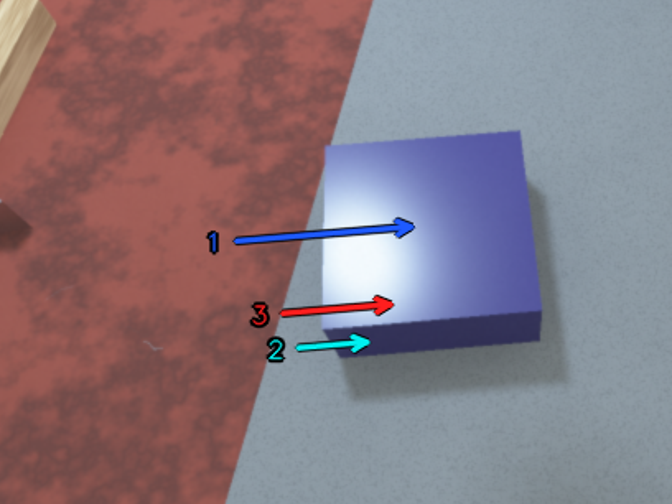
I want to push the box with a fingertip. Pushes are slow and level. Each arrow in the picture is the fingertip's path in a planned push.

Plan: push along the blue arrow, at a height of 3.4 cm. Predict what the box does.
It slides along with almost no turn.

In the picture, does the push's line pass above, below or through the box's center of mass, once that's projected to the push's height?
Through it

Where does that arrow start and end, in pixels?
From [236, 241] to [410, 226]
